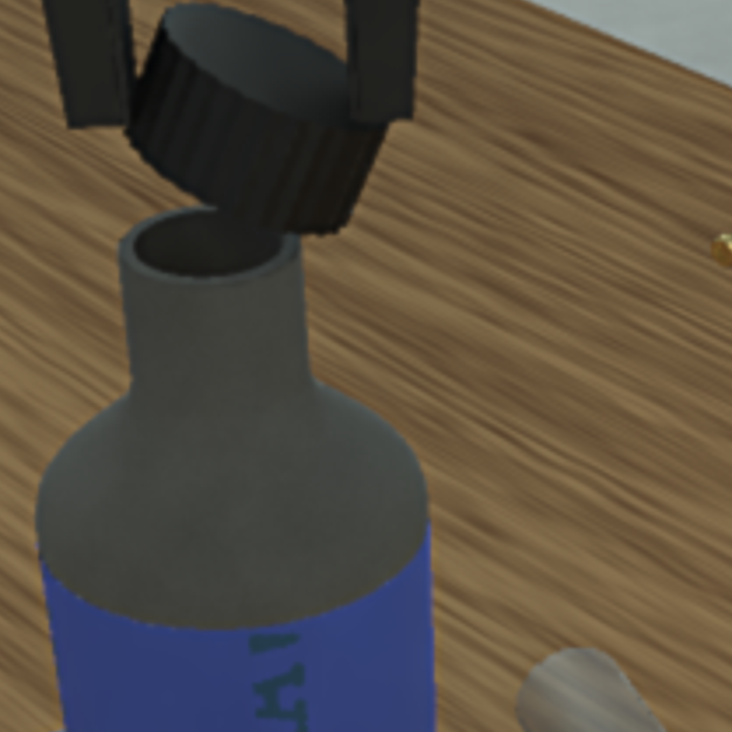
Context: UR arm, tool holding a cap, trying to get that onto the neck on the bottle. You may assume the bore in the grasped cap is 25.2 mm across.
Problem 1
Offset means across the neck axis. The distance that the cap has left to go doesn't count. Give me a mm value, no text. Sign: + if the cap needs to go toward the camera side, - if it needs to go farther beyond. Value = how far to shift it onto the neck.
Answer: -1.5
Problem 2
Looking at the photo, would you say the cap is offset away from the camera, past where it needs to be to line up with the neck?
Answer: No
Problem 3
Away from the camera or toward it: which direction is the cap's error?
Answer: Toward the camera.
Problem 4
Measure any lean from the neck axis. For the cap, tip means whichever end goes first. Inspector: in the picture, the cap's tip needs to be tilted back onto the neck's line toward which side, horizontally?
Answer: Right
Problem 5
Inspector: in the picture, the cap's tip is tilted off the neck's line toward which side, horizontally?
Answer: Left
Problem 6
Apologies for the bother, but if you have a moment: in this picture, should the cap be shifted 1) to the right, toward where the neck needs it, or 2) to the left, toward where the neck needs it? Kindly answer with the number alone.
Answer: 2
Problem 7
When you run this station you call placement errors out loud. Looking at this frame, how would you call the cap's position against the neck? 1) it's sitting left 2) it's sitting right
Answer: 2
